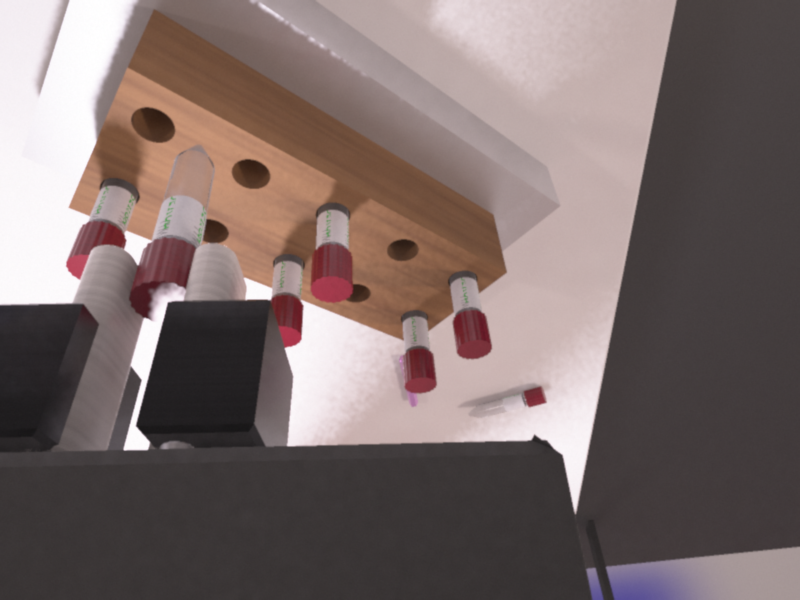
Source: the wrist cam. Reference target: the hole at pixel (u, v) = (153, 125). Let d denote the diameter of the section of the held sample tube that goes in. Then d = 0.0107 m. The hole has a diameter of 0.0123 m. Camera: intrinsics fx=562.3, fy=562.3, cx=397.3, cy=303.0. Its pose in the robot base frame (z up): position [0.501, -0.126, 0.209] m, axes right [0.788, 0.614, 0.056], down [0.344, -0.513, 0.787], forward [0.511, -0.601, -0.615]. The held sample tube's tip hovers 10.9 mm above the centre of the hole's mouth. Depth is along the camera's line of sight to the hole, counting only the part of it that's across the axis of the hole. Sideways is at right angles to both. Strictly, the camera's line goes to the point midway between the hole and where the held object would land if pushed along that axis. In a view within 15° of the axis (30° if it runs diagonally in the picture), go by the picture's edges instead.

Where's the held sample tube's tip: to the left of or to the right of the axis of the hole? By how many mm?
right, 13 mm

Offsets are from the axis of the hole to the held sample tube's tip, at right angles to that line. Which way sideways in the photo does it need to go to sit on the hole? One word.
left

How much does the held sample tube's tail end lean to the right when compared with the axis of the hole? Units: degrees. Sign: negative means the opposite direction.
+0.5

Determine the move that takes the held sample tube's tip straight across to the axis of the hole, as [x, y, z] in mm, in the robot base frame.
[-12.2, -8.6, 0.0]

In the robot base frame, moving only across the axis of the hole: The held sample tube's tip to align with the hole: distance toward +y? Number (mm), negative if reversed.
-9

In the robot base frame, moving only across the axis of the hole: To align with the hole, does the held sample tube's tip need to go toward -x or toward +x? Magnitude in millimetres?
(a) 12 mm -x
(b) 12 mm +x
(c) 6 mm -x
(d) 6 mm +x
a

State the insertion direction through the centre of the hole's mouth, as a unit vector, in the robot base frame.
[0.00, 0.00, -1.00]

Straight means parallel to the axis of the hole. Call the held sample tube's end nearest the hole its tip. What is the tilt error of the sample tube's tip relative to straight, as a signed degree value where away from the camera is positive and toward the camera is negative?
+6.1°

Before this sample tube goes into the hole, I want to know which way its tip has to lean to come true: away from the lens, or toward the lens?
Toward the lens
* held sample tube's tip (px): (198,148)
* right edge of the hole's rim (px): (174,133)
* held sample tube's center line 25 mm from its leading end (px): (186,201)
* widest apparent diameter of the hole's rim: 47 px
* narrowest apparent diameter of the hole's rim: 32 px
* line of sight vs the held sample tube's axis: 33.0°
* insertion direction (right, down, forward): [-0.06, -0.79, 0.61]
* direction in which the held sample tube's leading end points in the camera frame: [-0.12, -0.73, 0.68]
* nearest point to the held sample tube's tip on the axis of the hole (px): (145,148)
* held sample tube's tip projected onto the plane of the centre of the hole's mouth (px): (204,125)
